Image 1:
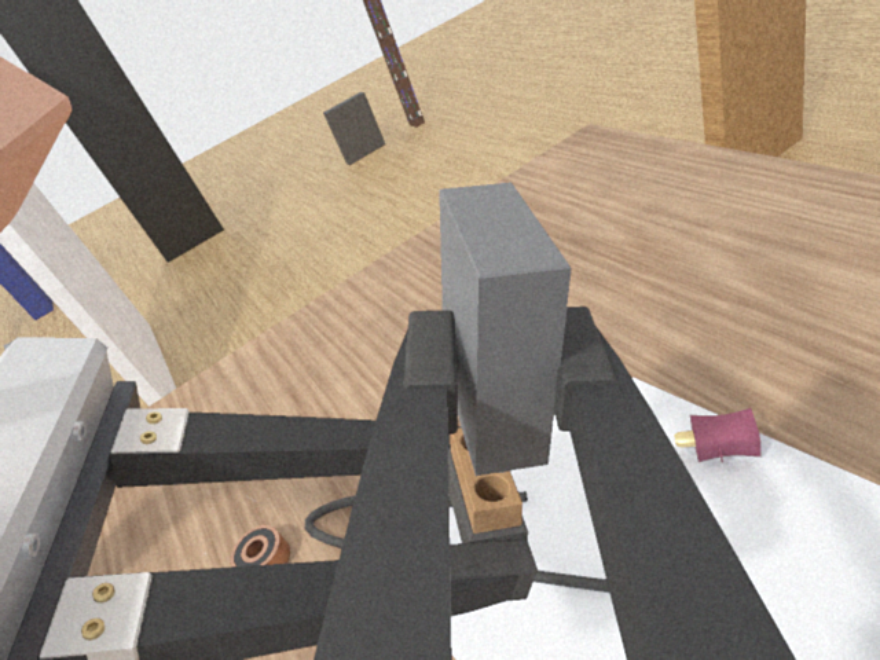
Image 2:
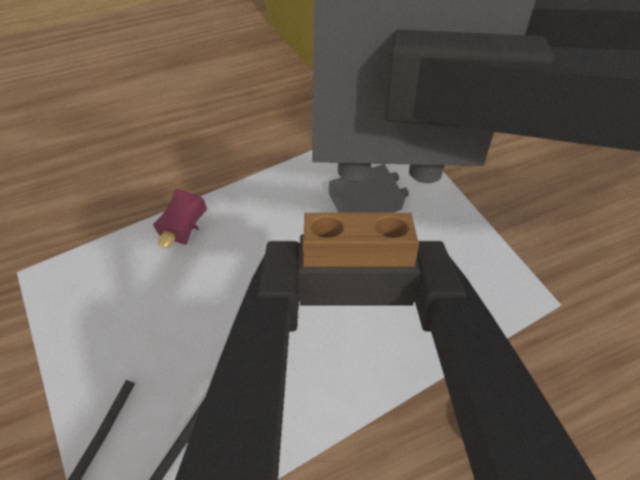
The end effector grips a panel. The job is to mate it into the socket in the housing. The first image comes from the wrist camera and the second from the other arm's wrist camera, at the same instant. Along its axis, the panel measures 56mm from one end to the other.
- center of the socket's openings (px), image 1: [484, 463]
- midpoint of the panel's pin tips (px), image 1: [490, 435]
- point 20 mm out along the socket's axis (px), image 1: [485, 406]
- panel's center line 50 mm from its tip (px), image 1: [496, 252]
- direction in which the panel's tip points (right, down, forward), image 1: [0.02, 0.81, 0.59]
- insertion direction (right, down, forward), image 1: [0.03, 0.82, 0.57]
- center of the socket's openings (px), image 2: [359, 226]
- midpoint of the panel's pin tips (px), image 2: [389, 174]
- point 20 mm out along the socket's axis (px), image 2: [364, 160]
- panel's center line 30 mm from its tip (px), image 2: [408, 43]
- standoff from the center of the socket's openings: 1.61 cm
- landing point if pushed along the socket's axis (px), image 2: [382, 226]
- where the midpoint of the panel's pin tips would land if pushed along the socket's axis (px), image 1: [489, 480]
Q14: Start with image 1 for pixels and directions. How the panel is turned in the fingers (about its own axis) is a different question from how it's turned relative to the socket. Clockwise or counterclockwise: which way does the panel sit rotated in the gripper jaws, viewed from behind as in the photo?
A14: Counterclockwise
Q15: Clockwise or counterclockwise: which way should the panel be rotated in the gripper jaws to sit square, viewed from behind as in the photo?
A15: Clockwise
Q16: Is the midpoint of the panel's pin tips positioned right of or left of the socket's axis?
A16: right
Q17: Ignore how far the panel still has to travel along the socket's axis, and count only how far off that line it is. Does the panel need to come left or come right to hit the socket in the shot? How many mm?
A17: Left, 1.4 mm
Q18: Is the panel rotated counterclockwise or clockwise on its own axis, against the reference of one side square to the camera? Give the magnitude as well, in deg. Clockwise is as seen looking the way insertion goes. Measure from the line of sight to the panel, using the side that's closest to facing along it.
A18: counterclockwise, 15°
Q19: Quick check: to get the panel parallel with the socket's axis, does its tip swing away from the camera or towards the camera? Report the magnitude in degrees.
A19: towards, 1°
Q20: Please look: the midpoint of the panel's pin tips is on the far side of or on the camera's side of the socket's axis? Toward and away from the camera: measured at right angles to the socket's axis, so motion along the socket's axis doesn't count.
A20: camera's side
